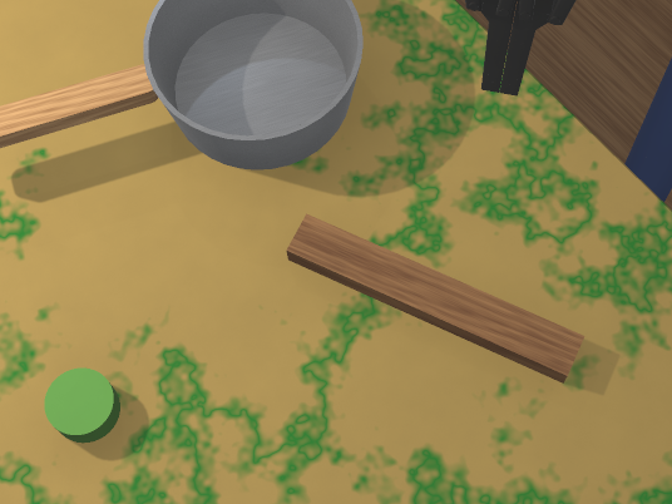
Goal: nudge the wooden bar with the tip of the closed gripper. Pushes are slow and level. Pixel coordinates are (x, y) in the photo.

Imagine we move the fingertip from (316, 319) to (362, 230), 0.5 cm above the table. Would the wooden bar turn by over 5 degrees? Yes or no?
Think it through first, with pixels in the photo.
In the photo, it goes mostly up.
The center of mass is at (432, 297).
The push's line passes left of the center of mass.
Pushing up, left of the center of mass, turns it clockwise.
Answer: Yes
